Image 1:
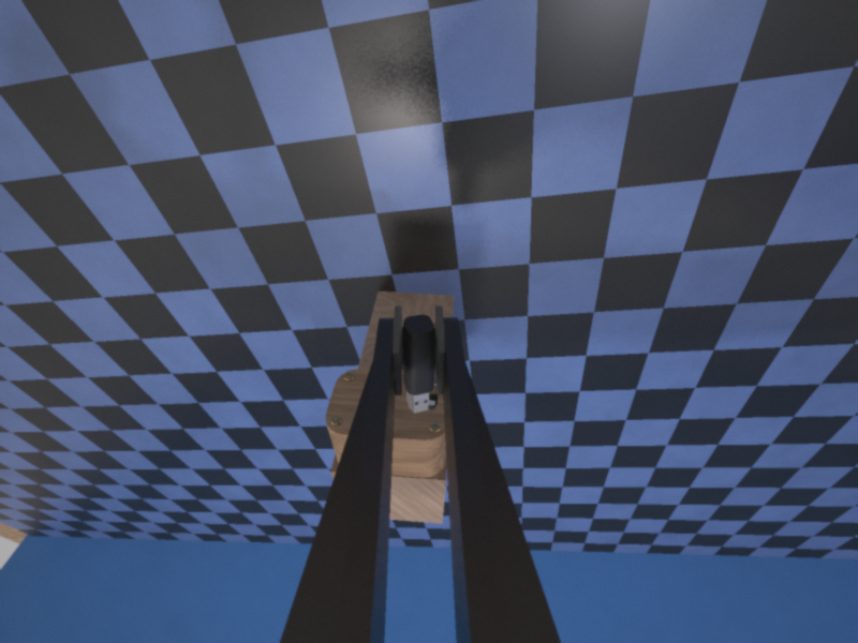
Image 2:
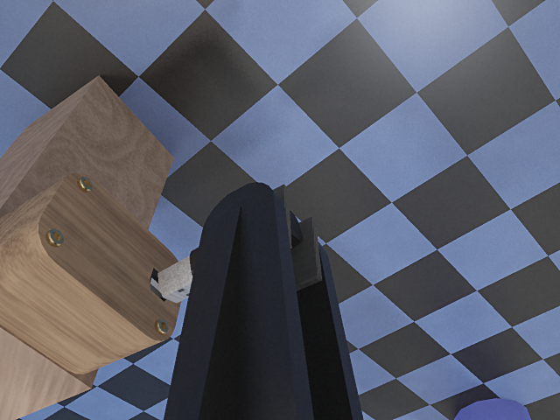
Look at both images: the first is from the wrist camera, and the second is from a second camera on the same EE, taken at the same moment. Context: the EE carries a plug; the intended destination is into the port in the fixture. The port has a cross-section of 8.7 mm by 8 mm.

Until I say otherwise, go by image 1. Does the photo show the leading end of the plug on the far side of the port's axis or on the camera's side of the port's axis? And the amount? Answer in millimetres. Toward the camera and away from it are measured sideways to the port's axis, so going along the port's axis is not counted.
camera's side, 7 mm
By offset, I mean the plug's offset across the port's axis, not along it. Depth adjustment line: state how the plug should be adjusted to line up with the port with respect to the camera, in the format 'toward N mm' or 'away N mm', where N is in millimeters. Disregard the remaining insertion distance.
away 7 mm
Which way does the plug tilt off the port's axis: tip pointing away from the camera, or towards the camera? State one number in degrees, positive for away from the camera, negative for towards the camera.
-4
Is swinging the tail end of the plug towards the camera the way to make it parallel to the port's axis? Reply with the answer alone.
yes
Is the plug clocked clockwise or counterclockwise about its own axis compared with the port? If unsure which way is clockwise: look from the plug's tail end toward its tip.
counterclockwise
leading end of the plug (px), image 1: (418, 404)
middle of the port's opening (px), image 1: (427, 401)
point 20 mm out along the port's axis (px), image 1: (427, 370)
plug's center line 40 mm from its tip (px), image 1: (418, 327)
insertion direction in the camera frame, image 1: [-0.01, 0.73, 0.68]
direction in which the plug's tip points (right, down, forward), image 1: [-0.02, 0.78, 0.63]
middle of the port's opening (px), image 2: (160, 285)
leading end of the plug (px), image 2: (167, 289)
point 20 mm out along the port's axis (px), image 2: (212, 260)
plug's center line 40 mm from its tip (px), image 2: (287, 225)
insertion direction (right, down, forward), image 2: [-0.84, 0.41, 0.36]
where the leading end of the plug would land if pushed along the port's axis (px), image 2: (147, 298)
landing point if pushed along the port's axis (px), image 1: (418, 415)
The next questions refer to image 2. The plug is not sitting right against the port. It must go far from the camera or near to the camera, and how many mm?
Far from the camera, by 8 mm.
